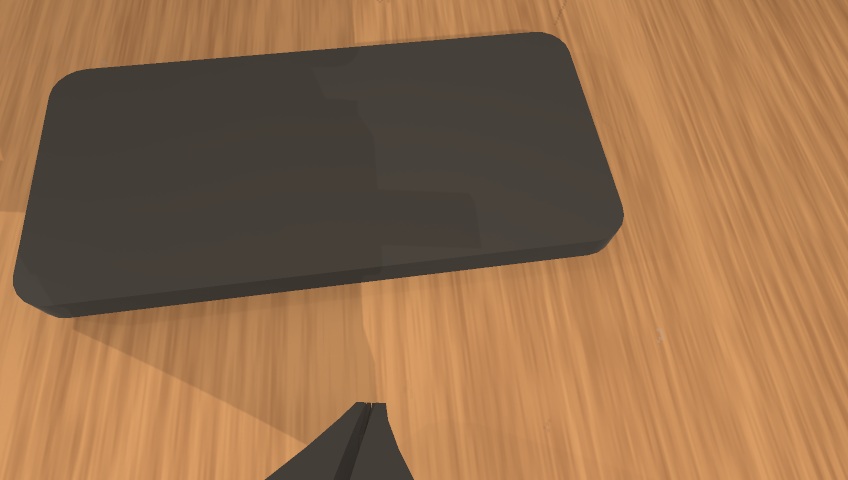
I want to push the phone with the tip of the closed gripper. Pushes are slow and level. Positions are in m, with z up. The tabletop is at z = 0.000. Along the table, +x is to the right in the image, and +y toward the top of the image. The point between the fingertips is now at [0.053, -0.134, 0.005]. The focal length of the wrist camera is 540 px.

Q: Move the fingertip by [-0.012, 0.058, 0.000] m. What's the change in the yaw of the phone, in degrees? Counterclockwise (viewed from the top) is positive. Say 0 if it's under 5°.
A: 0

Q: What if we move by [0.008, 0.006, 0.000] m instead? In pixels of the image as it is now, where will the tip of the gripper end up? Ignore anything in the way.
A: [407, 410]

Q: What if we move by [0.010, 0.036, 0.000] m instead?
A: [415, 281]
